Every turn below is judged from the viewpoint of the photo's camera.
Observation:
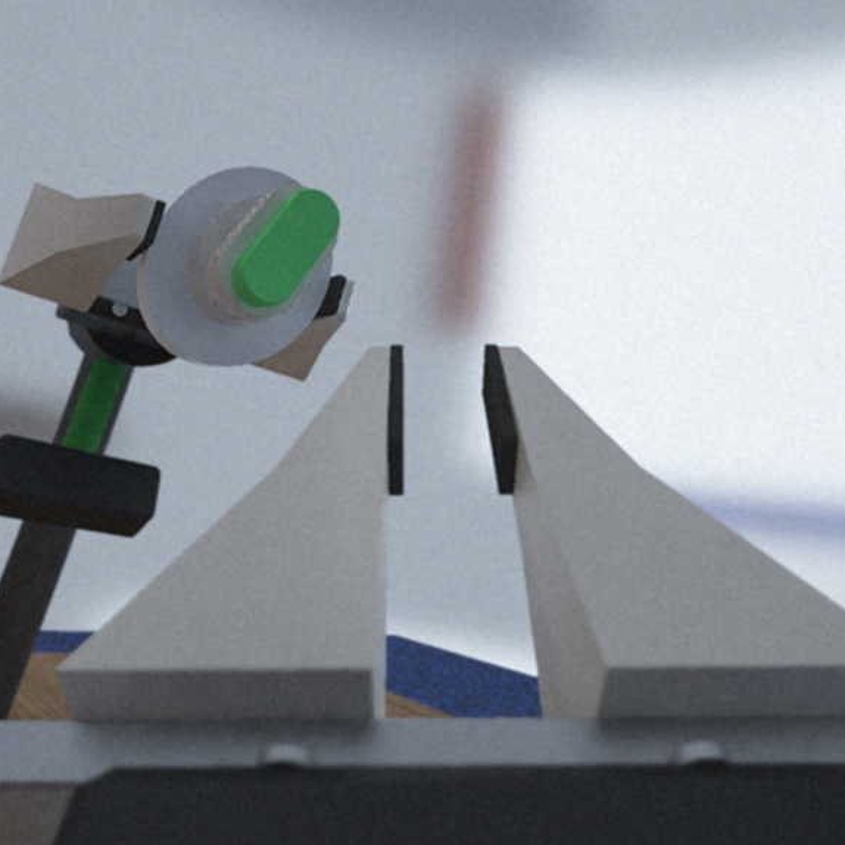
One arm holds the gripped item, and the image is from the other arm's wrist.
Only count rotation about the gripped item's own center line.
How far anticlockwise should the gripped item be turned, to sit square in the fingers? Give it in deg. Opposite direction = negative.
20
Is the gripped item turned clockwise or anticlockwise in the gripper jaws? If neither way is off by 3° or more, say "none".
clockwise
